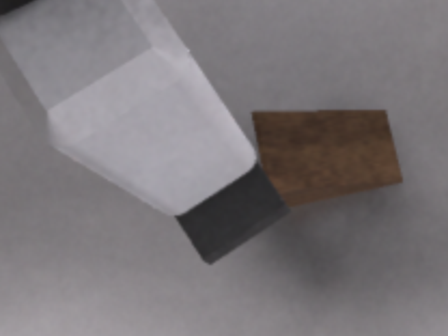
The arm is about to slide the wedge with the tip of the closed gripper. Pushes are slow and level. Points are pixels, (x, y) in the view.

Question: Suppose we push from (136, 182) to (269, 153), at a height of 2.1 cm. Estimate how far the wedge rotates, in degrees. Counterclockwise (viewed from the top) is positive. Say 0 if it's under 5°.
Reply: 0
